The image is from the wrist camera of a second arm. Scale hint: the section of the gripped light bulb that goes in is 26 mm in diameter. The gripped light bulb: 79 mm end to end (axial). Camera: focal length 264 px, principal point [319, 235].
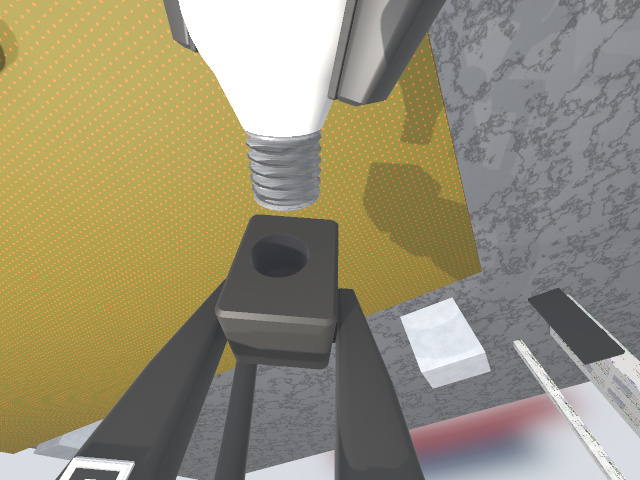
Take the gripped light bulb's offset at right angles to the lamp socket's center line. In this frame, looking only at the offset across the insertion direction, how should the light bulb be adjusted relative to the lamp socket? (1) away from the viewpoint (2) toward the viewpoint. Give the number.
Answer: 2

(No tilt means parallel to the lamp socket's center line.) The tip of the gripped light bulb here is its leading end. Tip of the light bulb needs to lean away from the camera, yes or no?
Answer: Yes

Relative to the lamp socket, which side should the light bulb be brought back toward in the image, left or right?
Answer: Left
